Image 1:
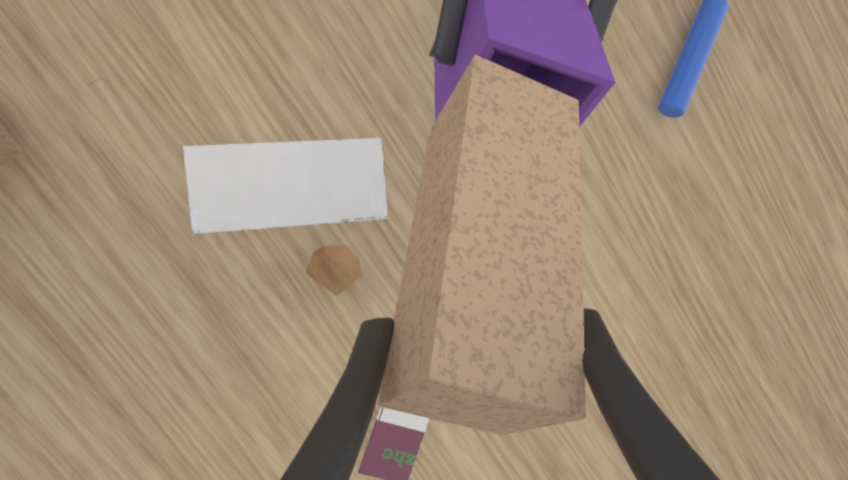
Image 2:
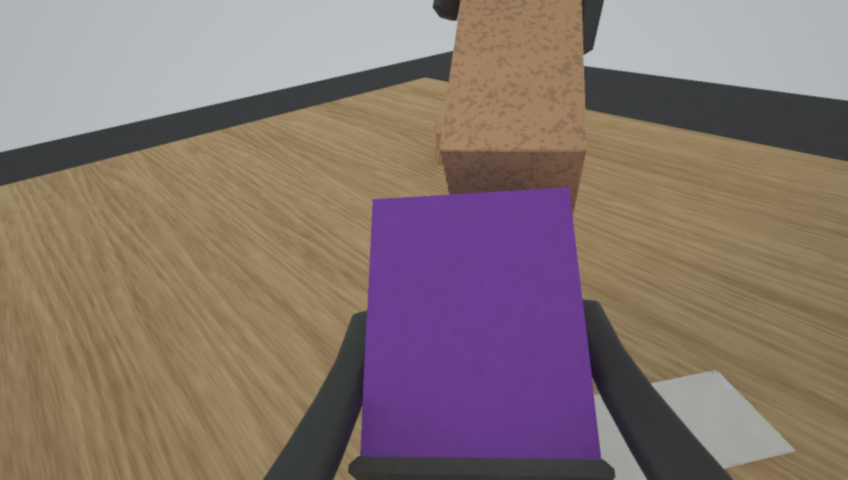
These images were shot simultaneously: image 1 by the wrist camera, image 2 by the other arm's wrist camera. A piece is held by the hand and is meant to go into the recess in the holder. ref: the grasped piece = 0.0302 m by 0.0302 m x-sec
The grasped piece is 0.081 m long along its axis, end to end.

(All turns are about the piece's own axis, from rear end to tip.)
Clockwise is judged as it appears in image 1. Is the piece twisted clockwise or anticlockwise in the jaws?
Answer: Clockwise

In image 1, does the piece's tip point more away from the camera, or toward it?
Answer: Away

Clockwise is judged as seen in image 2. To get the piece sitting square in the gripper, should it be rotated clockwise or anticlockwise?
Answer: Clockwise

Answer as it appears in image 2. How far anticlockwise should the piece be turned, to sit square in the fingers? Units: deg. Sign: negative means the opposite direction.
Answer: -28

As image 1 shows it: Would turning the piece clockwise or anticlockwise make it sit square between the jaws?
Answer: Anticlockwise
